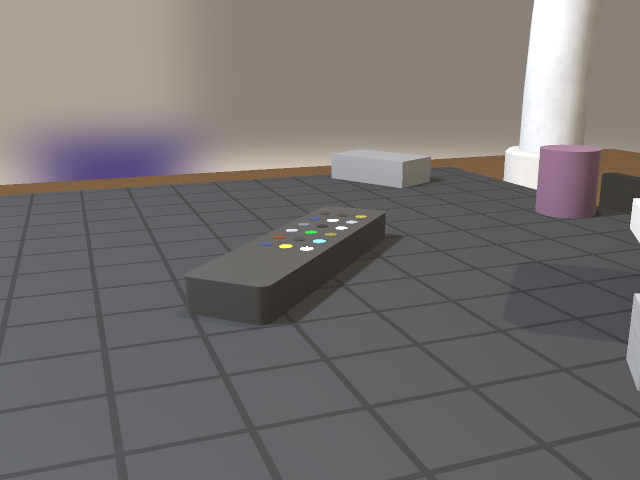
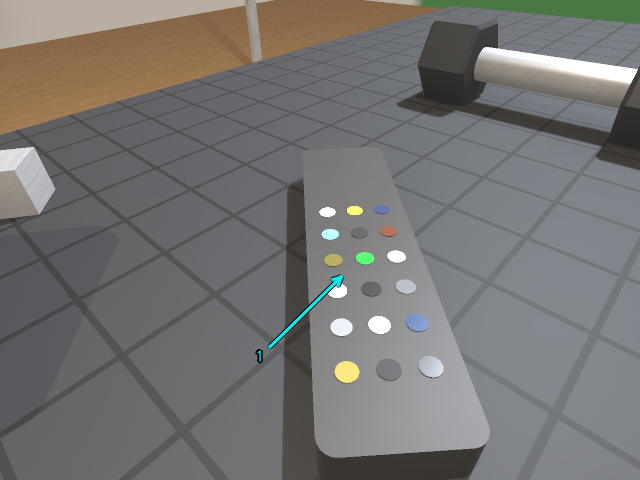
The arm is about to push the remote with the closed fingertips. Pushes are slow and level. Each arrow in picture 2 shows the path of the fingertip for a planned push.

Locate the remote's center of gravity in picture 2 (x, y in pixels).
[359, 255]
